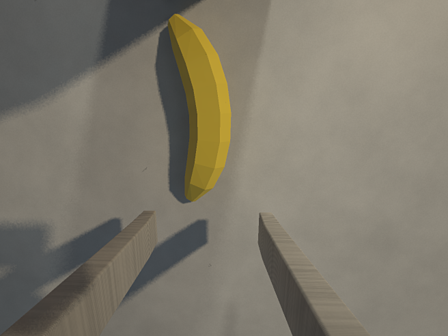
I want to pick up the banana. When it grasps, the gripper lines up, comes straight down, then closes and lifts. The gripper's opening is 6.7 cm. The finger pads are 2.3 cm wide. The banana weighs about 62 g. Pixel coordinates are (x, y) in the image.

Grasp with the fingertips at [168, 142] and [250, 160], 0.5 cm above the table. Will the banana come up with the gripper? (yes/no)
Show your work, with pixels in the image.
Way in: clear.
The fingers overlap it by 2.2 cm from their tips.
Width at the pads: 3.0 cm
Once gripped, the pads press on it head-on.
Weight: about 62 g
Center of mass: [203, 114], 2.8 cm horizontally from the middle of where it's gripped
The pads can hold that.
Answer: yes
